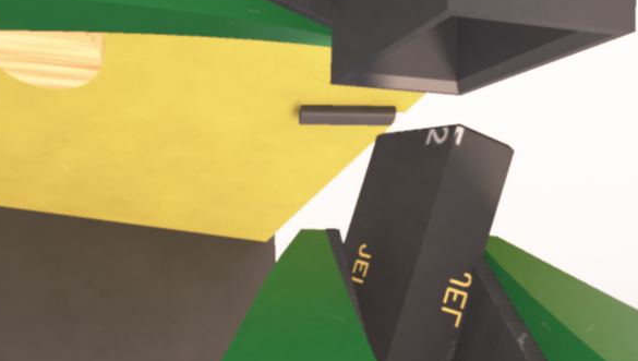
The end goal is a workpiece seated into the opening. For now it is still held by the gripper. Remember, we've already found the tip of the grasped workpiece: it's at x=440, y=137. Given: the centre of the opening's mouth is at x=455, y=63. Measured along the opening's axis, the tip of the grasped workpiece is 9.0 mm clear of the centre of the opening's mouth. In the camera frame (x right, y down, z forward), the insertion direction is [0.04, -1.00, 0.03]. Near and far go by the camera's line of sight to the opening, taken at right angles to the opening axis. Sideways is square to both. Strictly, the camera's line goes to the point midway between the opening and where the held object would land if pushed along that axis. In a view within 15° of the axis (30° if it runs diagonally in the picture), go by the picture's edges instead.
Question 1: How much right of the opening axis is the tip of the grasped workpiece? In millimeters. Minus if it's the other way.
-1.5
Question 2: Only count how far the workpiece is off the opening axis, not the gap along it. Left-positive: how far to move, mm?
-1.5 mm
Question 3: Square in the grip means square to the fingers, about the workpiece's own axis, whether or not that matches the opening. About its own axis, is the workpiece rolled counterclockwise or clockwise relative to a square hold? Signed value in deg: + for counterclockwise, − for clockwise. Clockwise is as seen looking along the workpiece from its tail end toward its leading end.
-20
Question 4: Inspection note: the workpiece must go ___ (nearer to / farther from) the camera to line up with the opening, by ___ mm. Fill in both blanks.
Nearer to, 2.1 mm
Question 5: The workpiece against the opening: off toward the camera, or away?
away
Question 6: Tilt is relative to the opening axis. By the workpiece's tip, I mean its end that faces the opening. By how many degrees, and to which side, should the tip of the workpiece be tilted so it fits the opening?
14° to the left
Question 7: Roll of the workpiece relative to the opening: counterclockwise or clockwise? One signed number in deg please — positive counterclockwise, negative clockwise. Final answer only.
-7
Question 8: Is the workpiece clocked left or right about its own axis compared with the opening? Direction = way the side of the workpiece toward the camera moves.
right
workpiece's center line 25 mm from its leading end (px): x=383, y=323
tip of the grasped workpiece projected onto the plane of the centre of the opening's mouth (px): x=442, y=68
